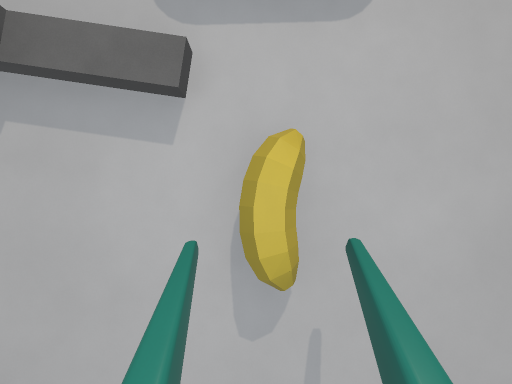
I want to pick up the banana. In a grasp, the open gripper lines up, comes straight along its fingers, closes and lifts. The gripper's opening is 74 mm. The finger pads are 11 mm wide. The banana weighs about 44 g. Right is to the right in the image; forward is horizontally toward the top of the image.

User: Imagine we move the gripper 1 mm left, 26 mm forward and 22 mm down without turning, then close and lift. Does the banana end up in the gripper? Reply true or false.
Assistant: true

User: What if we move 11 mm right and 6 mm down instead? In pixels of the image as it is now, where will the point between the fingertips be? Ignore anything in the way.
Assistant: (292, 242)

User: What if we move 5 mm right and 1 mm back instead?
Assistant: (281, 246)
